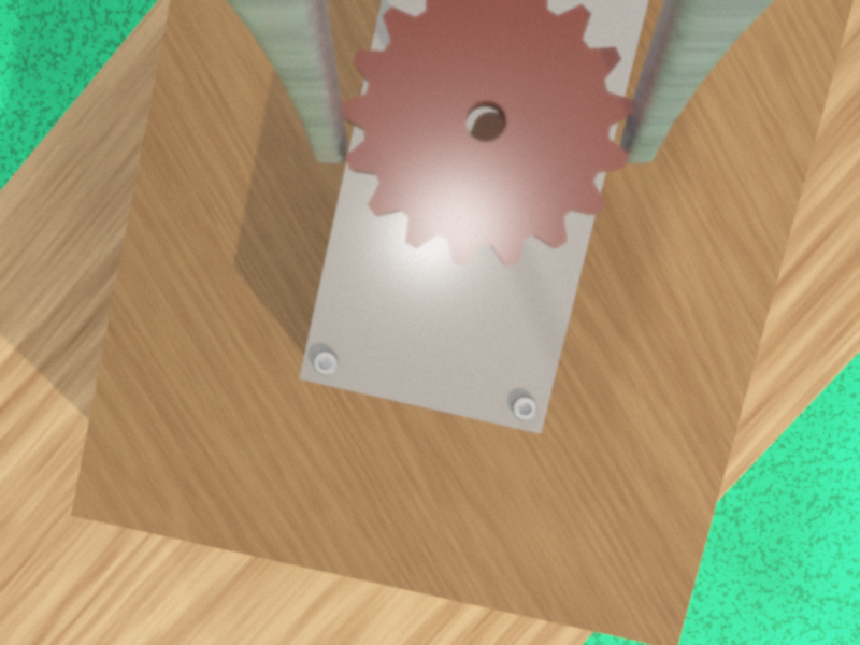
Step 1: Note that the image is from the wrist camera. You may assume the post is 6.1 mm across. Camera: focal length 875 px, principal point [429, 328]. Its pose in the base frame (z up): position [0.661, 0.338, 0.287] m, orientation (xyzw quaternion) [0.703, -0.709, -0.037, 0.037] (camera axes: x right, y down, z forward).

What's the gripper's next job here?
Shift the gripped component 1.2 mm to the right. Then push it straight on.

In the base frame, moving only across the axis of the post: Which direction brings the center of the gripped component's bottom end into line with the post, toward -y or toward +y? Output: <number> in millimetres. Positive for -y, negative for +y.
+1.2

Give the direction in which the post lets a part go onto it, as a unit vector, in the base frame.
[0.00, 0.00, -1.00]

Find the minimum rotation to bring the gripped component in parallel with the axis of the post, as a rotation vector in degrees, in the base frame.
[2, 1, 0]
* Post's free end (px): [490, 130]
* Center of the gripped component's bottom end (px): [484, 127]
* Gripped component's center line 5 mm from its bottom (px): [485, 123]
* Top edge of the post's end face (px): [490, 111]
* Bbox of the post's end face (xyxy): [472, 111, 508, 148]
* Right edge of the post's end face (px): [508, 130]
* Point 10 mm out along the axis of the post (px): [494, 122]

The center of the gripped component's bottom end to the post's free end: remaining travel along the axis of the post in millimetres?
Hard to tell from nearly end-on: about 0 to 11 mm. A look from the side would help.
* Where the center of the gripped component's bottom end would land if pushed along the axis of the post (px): [483, 129]
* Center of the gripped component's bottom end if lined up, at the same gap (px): [491, 127]
